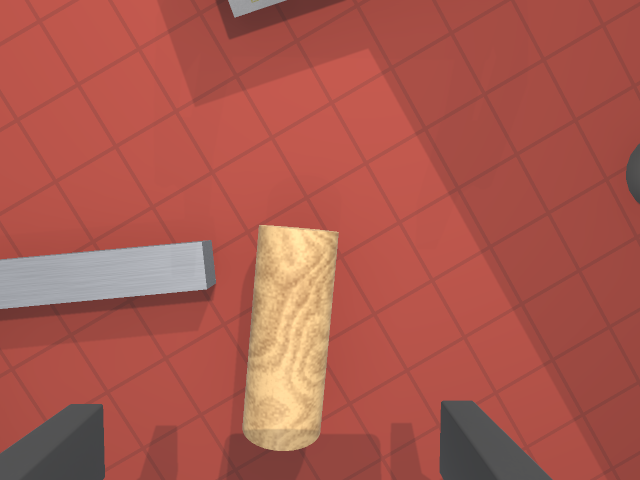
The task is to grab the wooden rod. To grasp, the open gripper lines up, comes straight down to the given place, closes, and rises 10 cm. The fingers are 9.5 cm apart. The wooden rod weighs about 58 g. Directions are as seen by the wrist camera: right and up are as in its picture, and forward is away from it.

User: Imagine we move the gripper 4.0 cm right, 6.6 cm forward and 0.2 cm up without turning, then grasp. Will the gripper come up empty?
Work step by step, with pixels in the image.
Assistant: Open fingertips: (276, 359) and (481, 357)
Their height above the table: 2.1 cm
Way in: a finger hits the wooden rod at (272, 395).
Answer: Yes.
